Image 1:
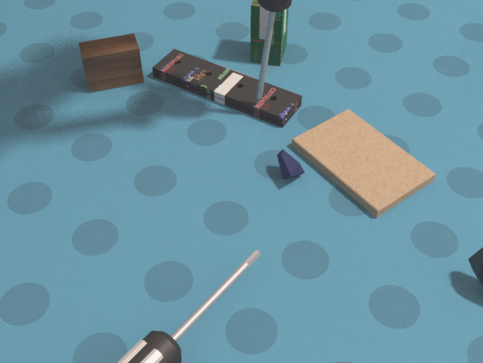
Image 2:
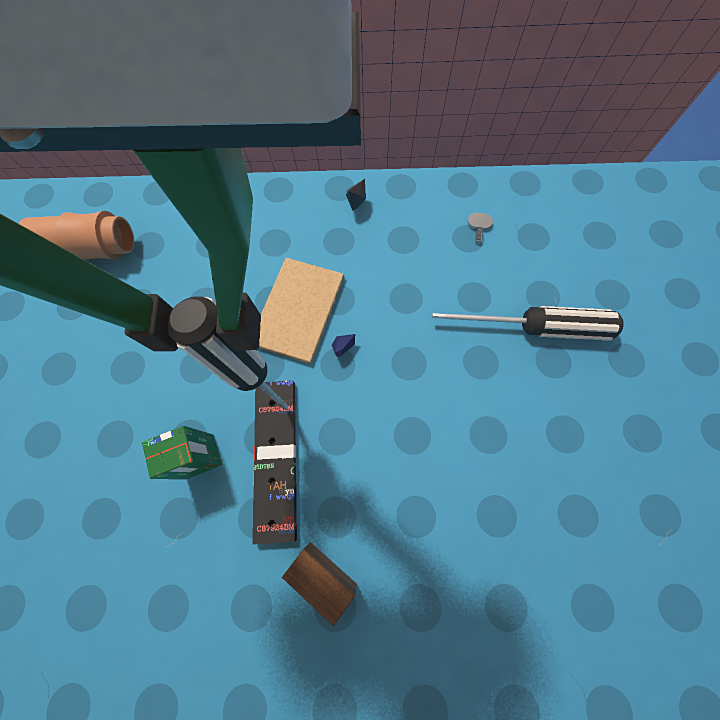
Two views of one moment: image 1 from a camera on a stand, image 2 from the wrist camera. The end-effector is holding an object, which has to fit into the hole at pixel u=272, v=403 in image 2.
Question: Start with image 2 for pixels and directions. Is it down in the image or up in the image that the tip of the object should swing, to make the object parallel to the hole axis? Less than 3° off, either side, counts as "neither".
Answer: up

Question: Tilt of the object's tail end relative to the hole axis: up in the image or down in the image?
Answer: up

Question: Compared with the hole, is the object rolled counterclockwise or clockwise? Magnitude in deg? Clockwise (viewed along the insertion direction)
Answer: Hard to tell from this view: probably between 32° clockwise and 10° counterclockwise. I'd look again from closer, or from another side.

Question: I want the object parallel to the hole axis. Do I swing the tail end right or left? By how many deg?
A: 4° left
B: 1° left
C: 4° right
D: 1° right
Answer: C

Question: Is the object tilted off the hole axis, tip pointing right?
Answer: yes

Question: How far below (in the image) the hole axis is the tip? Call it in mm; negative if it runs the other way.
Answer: +4.0

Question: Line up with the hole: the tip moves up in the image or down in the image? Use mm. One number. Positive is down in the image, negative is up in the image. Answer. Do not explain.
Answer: -4.0
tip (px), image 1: (259, 97)
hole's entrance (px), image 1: (273, 98)
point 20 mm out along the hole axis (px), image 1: (274, 73)
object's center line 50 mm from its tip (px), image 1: (269, 29)
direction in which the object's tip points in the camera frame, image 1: [-0.10, 0.70, 0.71]
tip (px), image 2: (285, 407)
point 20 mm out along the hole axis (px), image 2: (264, 397)
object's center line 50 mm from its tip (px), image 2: (260, 383)
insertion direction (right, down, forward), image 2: [0.03, 0.29, 0.96]
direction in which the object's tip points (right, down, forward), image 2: [0.10, 0.37, 0.92]
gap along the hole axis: 5.8 mm
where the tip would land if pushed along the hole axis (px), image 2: (287, 408)
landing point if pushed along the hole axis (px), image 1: (258, 104)

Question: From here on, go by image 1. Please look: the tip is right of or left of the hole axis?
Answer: left

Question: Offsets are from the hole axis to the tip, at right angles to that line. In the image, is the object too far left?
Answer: Yes

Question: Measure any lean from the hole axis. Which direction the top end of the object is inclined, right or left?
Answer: It is inclined to the right.

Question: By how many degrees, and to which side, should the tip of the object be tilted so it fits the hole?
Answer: 6° to the right
